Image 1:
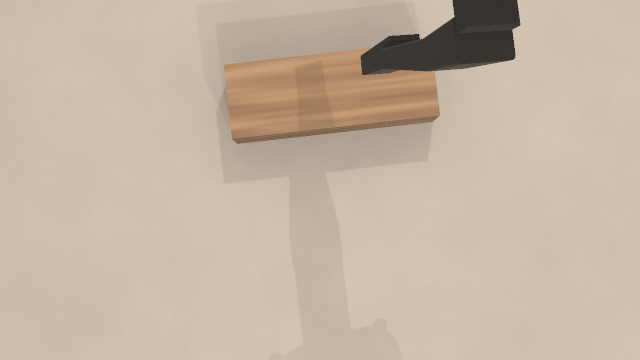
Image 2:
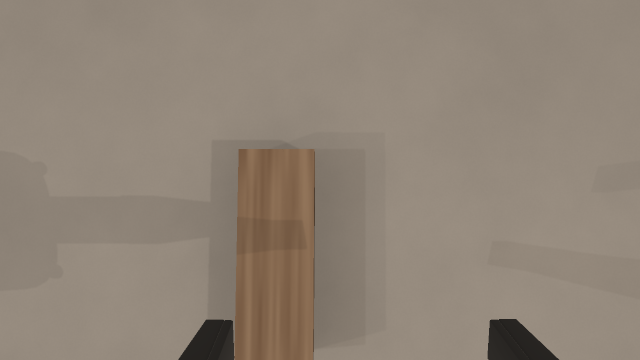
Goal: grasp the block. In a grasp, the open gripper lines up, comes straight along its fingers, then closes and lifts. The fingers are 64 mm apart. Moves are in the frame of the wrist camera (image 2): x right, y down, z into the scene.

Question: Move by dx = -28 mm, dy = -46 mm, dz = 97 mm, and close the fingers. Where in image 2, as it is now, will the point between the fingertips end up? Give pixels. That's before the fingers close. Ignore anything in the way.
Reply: (280, 166)

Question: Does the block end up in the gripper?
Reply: Yes.

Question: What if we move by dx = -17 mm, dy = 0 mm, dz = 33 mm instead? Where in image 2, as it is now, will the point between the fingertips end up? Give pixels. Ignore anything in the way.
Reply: (298, 303)

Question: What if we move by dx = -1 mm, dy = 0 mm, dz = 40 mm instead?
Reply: (348, 298)

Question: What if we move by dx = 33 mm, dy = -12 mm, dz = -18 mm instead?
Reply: (522, 311)
